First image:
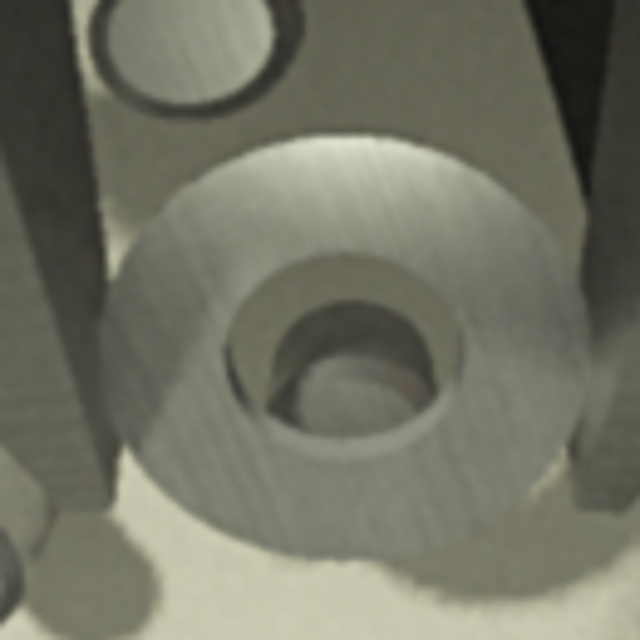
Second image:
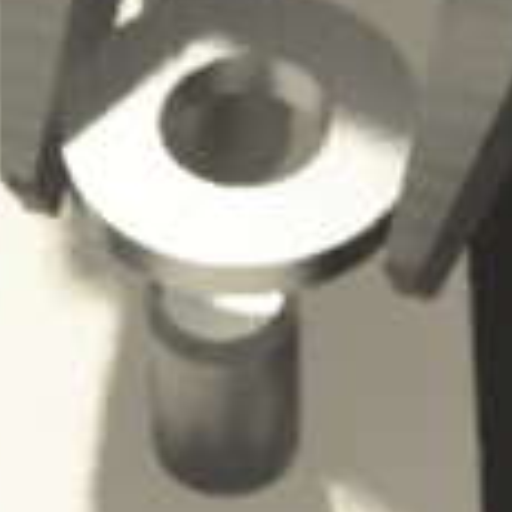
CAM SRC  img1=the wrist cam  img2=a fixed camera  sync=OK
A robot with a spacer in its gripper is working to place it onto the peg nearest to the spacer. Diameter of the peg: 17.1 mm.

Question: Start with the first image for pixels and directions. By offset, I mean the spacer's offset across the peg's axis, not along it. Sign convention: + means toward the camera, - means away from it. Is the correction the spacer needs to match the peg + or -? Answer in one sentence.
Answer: The correction is -.
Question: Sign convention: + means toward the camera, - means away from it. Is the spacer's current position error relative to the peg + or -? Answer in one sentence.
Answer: The error is +.
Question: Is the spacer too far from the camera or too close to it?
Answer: Too close to the camera, by 12.5 mm.
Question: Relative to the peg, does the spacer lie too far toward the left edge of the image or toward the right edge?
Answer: It lies too far toward the left edge.
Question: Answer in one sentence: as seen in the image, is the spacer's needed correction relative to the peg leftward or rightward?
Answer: Its needed correction is rightward.
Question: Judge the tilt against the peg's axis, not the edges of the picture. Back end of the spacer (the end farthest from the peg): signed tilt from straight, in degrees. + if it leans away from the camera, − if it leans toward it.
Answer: -2°
